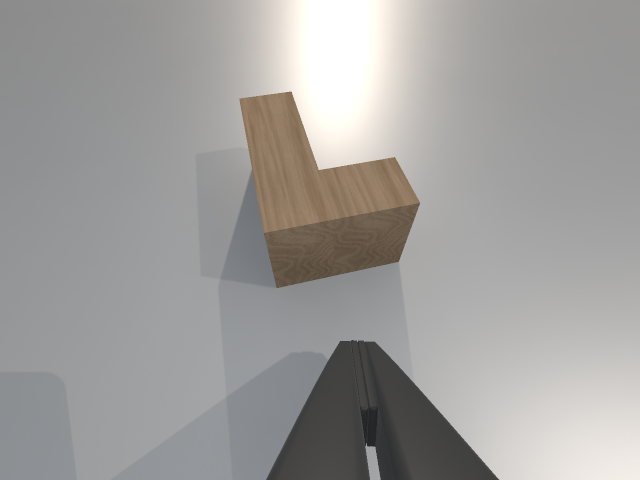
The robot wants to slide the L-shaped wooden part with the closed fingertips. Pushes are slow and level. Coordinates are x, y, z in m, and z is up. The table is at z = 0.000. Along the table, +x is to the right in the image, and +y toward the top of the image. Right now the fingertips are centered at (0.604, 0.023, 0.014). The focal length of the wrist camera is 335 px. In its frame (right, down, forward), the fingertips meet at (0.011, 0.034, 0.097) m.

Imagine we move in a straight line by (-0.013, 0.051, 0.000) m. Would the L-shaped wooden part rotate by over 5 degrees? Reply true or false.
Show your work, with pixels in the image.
The push goes from (356, 355) to (313, 218).
In the image, it goes mostly up.
The center of mass is at (304, 193). Projected to the push's height, it's at (305, 199).
The push's line passes through the center of mass.
Pushing up, through the center of mass, slides it with almost no turn.
Answer: false
